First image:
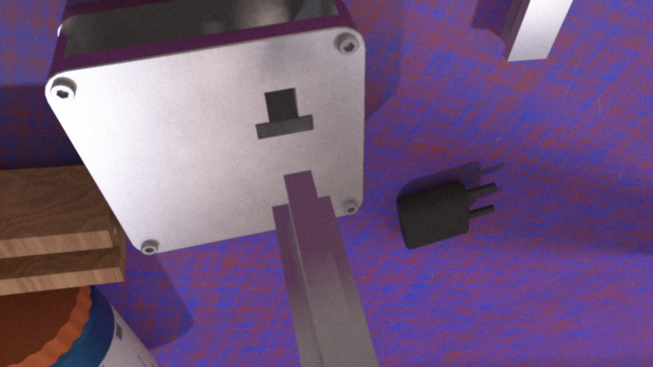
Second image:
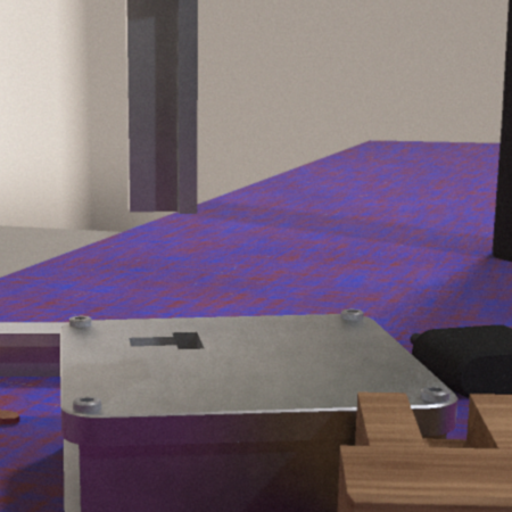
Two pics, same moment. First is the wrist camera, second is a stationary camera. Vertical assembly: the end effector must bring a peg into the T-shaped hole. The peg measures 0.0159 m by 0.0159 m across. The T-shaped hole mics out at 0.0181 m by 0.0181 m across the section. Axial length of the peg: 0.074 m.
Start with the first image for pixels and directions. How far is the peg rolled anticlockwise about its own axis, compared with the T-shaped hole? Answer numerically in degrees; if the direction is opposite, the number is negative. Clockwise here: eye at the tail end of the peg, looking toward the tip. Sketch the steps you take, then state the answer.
Across its tip, its midline runs from (269, 198) to (329, 186)
Matched to the T-shaped hole, that would run from (269, 198) to (329, 186)
So it's rolled about 0°
Answer: 0
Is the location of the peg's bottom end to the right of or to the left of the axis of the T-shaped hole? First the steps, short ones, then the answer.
Tip at (299, 192), T-shaped hole at (283, 113)
Gap along the axis ≈ 33.2 mm
Pushed straight in, it lands at (280, 111)
Its miss has a component of 2.1 px to the left
Scale that way ≈ 3.27 px/mm
Offset = 2.1 / 3.27 = 0.6 mm
Answer: Left
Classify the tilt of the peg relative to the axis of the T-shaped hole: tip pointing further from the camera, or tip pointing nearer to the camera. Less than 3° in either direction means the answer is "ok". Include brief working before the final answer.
Tip at (299, 192)
30 mm back along its center line: (323, 291)
If it were straight, that would be at (323, 291)
The difference has a component of 0.0 px further from the camera
At about 2.18 px/mm, that's 0.0 / 2.18 = 0.0 mm
Its tail end leans asin(0.0 / 30) = 0° that way
Answer: ok
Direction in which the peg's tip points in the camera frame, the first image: [-0.21, -0.73, 0.65]
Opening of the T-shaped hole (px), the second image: (165, 341)
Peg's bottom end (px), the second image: (161, 209)
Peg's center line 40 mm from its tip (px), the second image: (160, 37)
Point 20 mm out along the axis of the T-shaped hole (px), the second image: (164, 262)
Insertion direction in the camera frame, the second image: [0.01, 0.95, 0.31]
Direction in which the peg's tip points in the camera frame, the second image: [0.01, 0.95, 0.31]
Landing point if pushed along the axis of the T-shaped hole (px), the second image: (162, 341)
